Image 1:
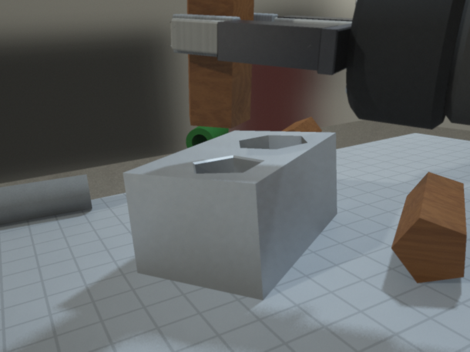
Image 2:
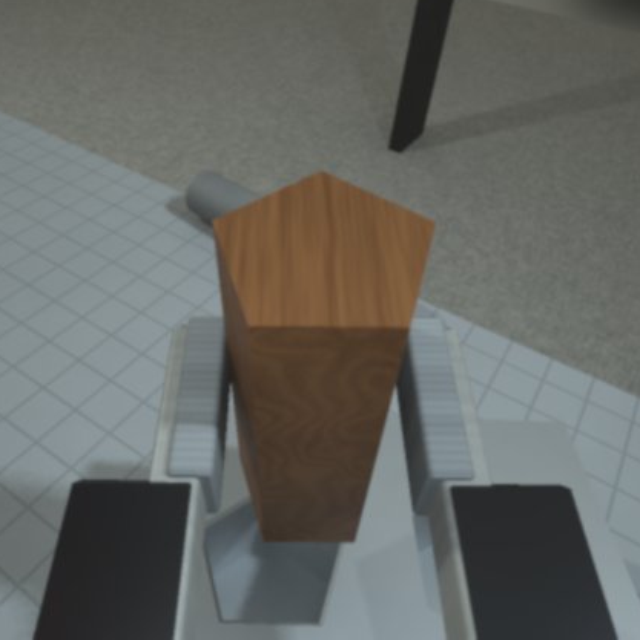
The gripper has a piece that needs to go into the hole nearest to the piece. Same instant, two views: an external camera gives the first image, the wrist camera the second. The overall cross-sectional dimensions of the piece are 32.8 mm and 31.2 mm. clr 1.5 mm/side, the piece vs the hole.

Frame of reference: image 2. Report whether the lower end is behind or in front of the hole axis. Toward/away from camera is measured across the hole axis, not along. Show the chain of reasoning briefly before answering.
Image 2: lower end at (307, 481), hole at (272, 553)
Image 1: lower end at (217, 119), hole at (225, 164)
Let g be the gap along the axis, d the offset away from image 2's camera, and s the offset to the right in image 2
s ≈ 6.0 mm
In image 2 it looks 16.4 mm out along the axis: 0.43 g + 0.9 d - 0.04 s = 16.4
In image 1 it looks 23.4 mm out along the axis: 0.97 g + 0.15 d + 0.19 s = 23.4
Solving: g = 21.7 mm, d = 8.1 mm
Final answer: behind
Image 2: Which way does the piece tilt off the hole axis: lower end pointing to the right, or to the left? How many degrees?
2 degrees right
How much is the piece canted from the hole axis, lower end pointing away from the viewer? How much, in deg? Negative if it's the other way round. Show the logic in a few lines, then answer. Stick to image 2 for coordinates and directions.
If it were straight, the piece would be seen about 32° from end-on
It's seen about 23° from end-on
Its back end leans 32 - 23 = 9° toward the viewer, so its lower end points away from the viewer
Final answer: 9
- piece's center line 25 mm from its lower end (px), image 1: (217, 70)
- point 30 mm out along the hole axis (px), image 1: (220, 105)
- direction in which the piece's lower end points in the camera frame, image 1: [-0.02, 0.92, 0.38]
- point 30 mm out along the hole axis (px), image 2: (280, 488)
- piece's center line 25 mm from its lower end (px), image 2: (311, 430)
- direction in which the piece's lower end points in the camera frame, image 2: [0.00, 0.67, 0.74]
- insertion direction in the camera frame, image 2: [-0.06, 0.77, 0.64]
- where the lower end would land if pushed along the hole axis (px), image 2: (300, 527)
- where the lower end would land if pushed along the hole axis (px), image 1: (220, 160)
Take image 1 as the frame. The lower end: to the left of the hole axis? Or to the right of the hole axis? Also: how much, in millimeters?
2.5 mm left
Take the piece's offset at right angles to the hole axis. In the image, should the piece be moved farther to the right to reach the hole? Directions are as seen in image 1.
Yes
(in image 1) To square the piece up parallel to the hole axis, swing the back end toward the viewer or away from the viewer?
away
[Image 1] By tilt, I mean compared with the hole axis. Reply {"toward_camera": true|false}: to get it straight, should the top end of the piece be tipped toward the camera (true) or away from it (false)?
{"toward_camera": false}
